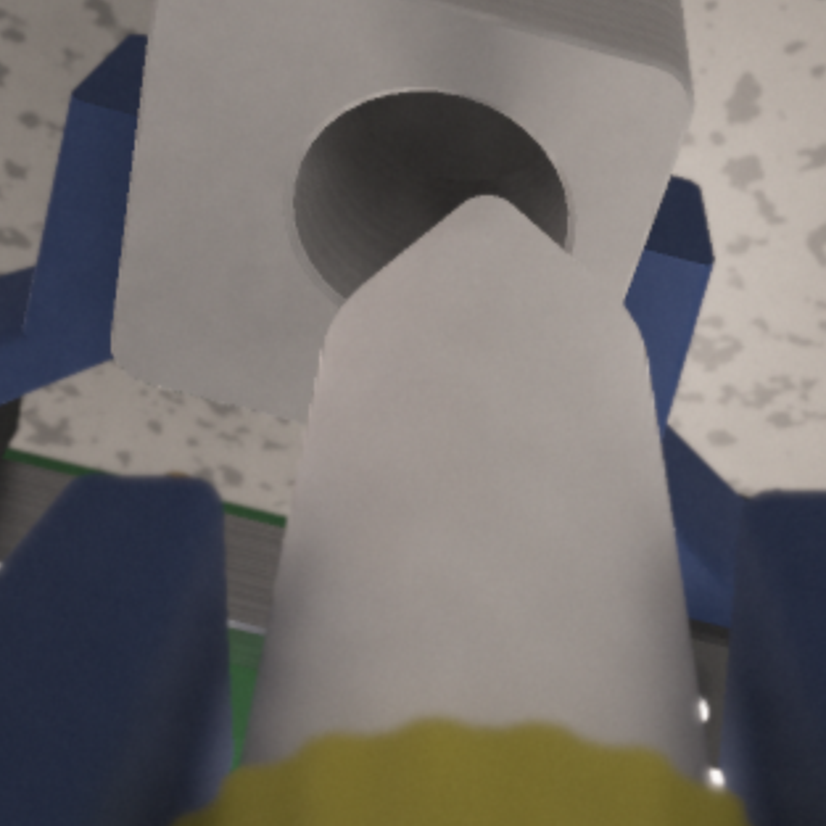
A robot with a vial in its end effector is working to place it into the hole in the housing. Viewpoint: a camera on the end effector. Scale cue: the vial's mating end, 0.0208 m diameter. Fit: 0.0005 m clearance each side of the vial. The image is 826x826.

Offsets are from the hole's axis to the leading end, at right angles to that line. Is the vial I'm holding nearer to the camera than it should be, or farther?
It's nearer than it should be.
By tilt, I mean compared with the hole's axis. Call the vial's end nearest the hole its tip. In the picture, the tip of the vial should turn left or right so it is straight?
right
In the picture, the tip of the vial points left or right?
left
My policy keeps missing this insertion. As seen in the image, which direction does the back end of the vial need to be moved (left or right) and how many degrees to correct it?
Left, 4 degrees
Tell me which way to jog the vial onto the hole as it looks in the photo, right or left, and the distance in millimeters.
Left, 4 millimeters
